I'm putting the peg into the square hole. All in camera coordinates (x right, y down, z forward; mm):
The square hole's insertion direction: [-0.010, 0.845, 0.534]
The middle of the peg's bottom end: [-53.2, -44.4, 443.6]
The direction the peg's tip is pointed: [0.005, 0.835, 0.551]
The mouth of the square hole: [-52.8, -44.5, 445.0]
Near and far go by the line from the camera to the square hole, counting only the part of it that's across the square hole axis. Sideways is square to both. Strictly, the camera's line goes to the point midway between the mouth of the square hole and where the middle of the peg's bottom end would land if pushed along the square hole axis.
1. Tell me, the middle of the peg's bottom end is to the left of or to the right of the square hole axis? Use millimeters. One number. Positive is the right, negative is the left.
-0.5

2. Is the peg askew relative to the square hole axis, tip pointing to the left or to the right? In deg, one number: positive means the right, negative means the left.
1

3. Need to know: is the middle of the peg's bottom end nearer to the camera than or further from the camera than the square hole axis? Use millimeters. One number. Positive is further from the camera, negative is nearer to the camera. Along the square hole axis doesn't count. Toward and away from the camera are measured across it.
-1.2

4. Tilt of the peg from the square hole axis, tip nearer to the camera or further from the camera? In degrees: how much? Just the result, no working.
Further, 1°
